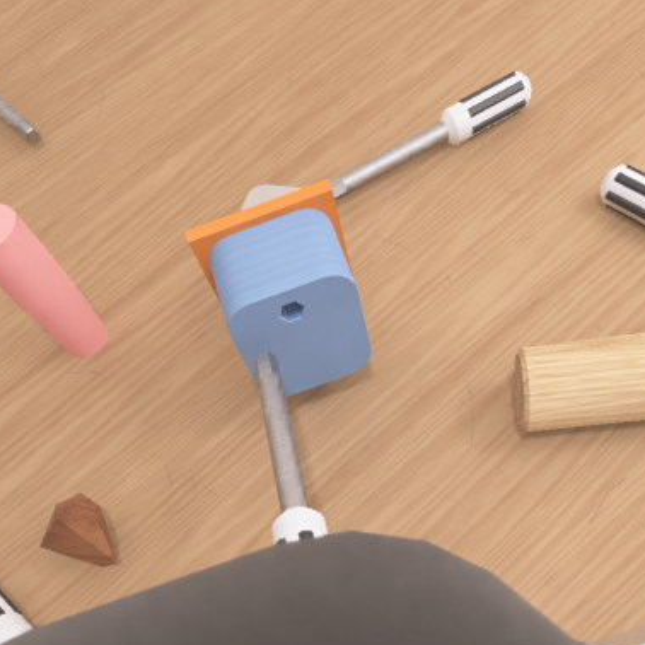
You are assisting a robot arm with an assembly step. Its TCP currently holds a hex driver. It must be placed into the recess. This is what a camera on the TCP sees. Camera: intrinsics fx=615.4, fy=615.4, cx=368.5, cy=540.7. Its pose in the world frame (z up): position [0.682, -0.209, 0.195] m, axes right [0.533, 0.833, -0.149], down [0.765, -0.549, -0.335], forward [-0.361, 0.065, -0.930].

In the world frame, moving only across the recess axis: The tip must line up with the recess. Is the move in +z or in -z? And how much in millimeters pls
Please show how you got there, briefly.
Move right ≈ 12.9 mm, along [0.26, 0.96, -0.08]
Move away from the camera ≈ -8.2 mm, along [-0.02, -0.08, -1.00]
z: 12.9 × -0.08 + -8.2 × -1.0 = 7.2 mm
Final answer: +z, 7.2 mm
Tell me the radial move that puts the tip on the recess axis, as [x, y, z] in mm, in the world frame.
[3.6, 13.0, 7.2]
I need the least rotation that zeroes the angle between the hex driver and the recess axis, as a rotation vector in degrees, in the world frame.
[2, 9, 3]
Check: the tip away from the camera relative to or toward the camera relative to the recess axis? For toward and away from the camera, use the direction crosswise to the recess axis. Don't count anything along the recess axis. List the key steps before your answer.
Tip at (264, 359), recess at (292, 312)
Gap along the axis ≈ 7.7 mm
Pushed straight in, it lands at (259, 341)
Its miss has a component of 18.3 px away from the camera
Scale that way ≈ 2.22 px/mm
Offset = 18.3 / 2.22 = 8.2 mm
Final answer: Away
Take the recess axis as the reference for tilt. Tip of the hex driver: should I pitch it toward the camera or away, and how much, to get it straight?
Toward, 9°
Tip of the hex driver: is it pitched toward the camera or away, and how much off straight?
Away, 9°
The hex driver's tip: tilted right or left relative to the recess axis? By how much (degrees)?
Right, 3°
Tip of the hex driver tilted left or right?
Right
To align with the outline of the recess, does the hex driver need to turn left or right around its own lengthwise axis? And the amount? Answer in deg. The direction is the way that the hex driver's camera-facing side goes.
0°
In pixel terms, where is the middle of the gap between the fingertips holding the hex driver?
(320, 613)
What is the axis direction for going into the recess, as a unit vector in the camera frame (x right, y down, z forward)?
[-0.29, -0.88, 0.37]
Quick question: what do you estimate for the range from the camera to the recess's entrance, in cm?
20.9 cm
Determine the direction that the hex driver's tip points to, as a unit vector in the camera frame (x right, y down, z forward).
[-0.22, -0.83, 0.51]
